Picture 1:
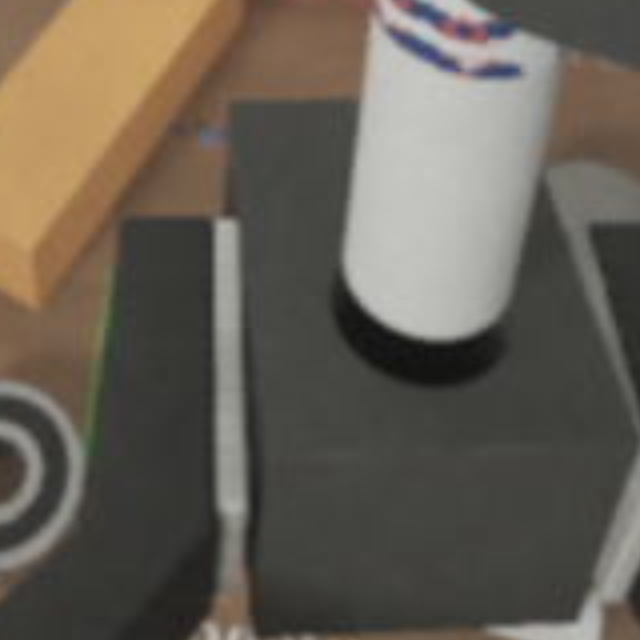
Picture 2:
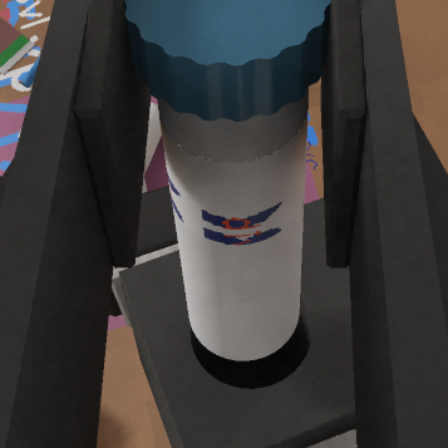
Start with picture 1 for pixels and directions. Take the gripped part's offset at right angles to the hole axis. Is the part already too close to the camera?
Yes

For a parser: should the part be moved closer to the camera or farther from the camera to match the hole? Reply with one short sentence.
It should be moved farther from the camera.
